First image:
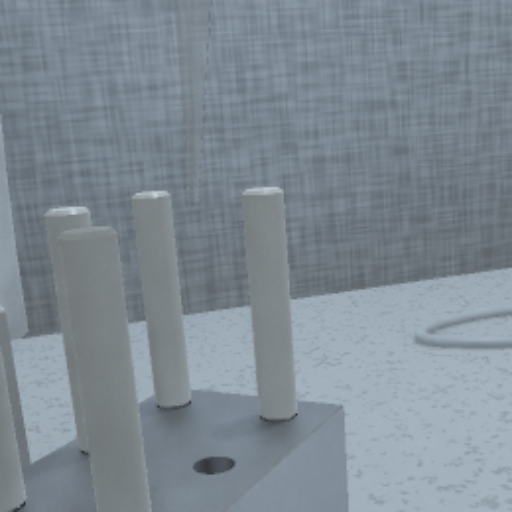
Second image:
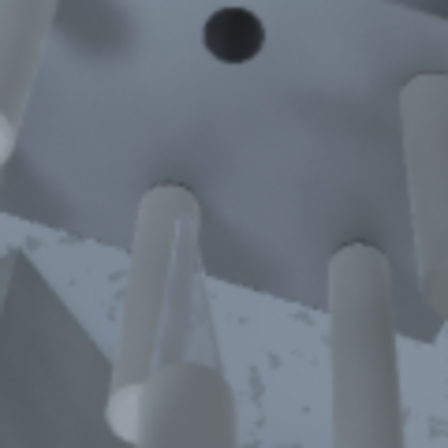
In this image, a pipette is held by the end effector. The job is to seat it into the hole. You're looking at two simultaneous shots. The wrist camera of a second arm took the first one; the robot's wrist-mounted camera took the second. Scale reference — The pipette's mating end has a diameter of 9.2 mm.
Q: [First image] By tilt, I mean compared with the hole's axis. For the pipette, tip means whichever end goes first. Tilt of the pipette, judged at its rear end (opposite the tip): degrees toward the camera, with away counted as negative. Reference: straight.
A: 5°
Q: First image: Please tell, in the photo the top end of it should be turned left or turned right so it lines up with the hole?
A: left
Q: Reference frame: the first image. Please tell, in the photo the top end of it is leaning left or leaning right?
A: right
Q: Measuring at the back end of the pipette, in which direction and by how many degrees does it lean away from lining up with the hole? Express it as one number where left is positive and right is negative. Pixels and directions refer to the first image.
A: -5°
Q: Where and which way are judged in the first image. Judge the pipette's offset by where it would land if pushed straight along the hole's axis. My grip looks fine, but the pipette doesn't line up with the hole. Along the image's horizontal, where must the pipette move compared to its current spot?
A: To the left of it.
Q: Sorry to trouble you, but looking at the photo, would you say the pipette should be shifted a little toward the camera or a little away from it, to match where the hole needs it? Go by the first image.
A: toward
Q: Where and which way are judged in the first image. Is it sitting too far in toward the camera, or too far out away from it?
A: Too far out away from it
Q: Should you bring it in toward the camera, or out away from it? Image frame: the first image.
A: In toward the camera
